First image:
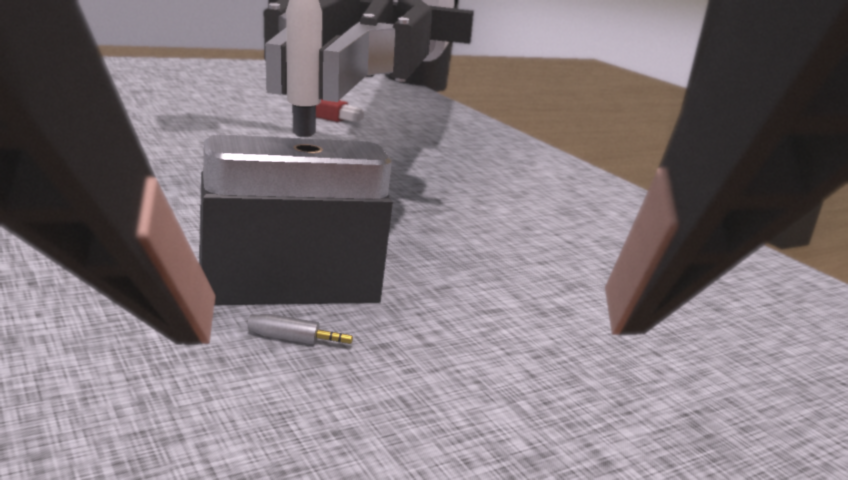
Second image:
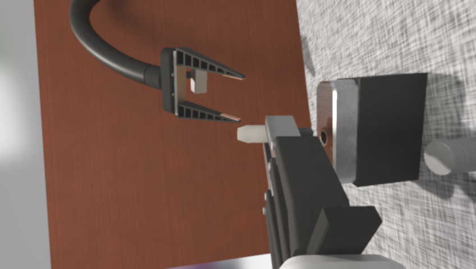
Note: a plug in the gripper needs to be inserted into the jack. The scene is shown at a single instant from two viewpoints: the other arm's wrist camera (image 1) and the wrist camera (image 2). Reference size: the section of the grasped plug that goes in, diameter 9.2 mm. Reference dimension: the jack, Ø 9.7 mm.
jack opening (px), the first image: (308, 148)
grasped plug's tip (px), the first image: (304, 134)
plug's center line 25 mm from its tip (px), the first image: (304, 72)
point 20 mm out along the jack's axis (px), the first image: (311, 99)
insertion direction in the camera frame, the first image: [-0.13, 0.92, 0.38]
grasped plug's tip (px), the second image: (312, 133)
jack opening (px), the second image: (323, 137)
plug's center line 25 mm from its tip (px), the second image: (278, 133)
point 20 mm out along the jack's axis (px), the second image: (296, 140)
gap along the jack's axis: 6.9 mm
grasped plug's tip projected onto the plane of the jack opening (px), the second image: (321, 132)
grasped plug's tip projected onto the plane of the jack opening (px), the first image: (302, 151)
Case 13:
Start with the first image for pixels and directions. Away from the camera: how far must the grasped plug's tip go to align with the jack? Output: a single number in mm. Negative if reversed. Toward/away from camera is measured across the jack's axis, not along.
+4.8
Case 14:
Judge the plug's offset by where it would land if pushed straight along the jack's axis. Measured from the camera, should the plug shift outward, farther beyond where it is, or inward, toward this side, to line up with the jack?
Outward
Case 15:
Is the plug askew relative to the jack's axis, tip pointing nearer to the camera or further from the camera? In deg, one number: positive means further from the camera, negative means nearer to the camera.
+5
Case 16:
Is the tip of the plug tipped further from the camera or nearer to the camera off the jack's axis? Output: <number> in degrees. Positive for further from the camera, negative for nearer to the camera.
+5
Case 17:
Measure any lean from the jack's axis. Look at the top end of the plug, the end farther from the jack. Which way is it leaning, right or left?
Left
